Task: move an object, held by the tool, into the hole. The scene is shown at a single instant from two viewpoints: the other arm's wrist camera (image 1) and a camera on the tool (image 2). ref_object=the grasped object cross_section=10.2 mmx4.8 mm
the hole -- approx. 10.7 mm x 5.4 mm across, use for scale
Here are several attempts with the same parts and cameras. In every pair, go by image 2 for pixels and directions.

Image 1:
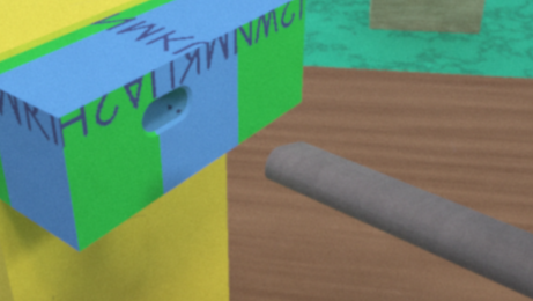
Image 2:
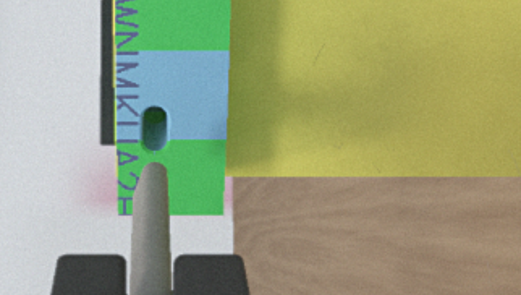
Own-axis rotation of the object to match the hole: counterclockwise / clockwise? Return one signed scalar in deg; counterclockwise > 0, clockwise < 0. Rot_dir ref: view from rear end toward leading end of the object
19
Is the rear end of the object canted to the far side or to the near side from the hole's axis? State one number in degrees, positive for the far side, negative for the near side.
0
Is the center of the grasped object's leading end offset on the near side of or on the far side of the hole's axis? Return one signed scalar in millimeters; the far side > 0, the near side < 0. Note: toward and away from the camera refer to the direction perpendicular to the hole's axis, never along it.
1.1
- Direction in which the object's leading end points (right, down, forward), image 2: [0.00, -0.34, 0.94]
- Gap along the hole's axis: 23.9 mm

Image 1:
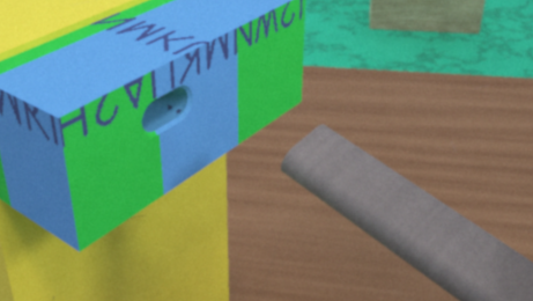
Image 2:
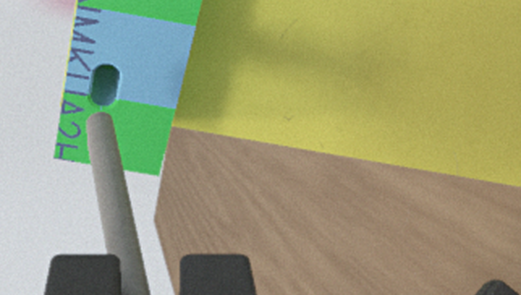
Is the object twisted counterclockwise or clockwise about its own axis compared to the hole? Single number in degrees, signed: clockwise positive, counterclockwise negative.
-11
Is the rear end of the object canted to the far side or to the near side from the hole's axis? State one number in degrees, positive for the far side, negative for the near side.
3
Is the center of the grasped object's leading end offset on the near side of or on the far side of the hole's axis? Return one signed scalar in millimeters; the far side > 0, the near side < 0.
-4.8
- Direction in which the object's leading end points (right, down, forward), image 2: [-0.17, -0.59, 0.79]
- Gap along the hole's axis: 22.9 mm

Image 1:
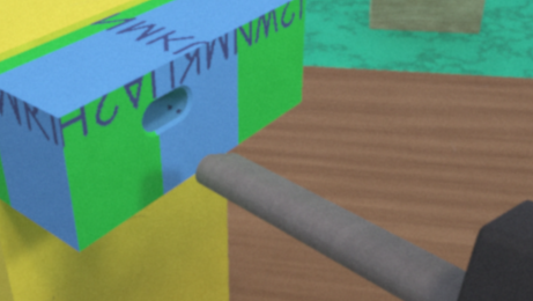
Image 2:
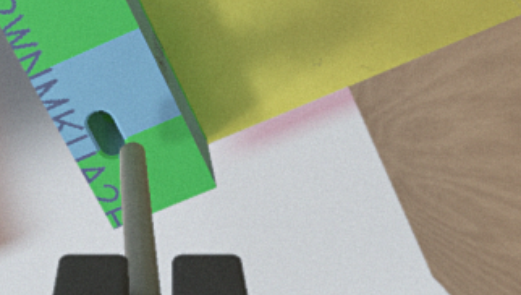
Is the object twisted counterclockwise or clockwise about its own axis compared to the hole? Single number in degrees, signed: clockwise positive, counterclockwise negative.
24
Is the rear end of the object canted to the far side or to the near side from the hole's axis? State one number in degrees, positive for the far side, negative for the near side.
3
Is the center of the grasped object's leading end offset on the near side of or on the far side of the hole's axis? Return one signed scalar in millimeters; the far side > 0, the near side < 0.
0.1
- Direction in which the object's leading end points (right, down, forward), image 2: [-0.06, -0.44, 0.90]
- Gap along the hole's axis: 12.5 mm
